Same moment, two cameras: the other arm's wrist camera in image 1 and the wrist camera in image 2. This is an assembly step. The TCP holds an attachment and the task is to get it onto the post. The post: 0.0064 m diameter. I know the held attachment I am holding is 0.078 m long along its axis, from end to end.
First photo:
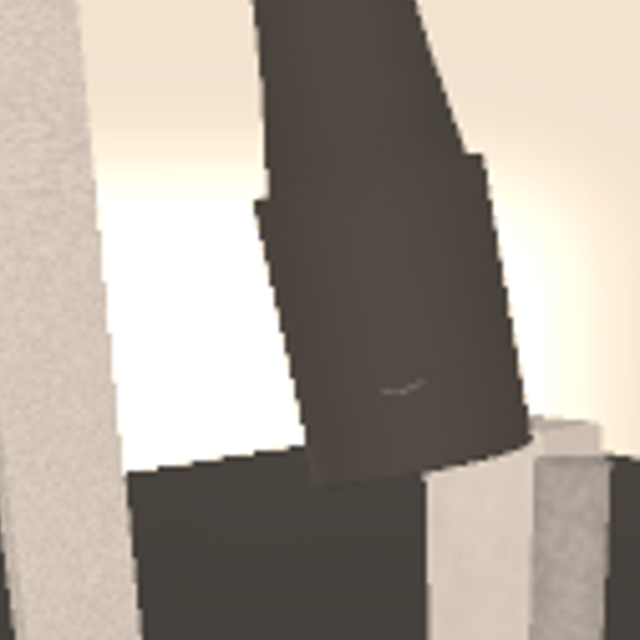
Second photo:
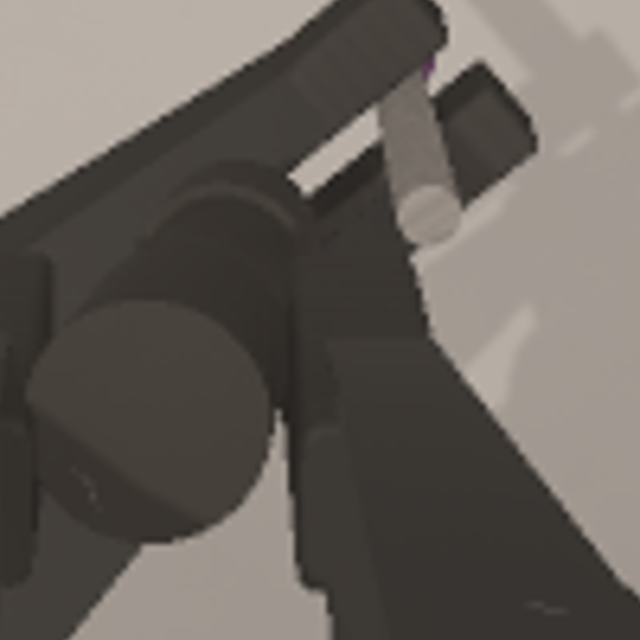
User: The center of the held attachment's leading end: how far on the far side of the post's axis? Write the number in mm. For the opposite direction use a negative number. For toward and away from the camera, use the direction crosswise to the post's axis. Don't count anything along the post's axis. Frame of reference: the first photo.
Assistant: -15.3

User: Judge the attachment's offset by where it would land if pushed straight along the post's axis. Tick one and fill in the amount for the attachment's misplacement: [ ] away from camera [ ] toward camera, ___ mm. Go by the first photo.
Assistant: Toward camera, 15.3 mm

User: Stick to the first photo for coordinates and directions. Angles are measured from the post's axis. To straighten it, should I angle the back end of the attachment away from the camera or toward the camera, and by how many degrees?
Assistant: Toward the camera, 5 degrees

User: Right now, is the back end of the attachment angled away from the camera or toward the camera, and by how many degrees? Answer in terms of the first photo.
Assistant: Away from the camera, 5 degrees

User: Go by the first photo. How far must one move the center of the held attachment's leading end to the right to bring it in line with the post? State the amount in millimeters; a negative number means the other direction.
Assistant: 11.7

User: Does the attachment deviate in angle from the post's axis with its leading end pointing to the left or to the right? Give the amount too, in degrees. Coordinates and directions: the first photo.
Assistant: 12 deg right

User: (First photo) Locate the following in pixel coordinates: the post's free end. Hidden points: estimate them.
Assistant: x=572, y=460

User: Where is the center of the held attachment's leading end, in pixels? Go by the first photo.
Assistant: x=423, y=465

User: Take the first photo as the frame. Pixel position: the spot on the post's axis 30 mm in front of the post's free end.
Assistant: x=588, y=42

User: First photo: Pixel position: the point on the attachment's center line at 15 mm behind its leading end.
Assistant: x=380, y=246

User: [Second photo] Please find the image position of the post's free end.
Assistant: x=429, y=216

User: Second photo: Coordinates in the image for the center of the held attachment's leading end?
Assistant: x=237, y=242

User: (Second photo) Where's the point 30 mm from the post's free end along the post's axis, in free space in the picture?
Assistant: x=458, y=334

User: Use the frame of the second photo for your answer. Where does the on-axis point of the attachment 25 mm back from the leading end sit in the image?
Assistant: x=216, y=285

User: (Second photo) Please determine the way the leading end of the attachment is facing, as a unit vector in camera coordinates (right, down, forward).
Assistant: [0.12, -0.27, 0.95]

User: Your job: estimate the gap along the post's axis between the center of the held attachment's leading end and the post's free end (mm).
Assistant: 1.9

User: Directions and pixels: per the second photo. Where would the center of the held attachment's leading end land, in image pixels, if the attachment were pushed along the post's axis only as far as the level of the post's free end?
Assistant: x=237, y=235

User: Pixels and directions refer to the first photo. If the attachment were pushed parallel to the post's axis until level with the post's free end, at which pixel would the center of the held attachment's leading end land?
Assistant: x=423, y=492
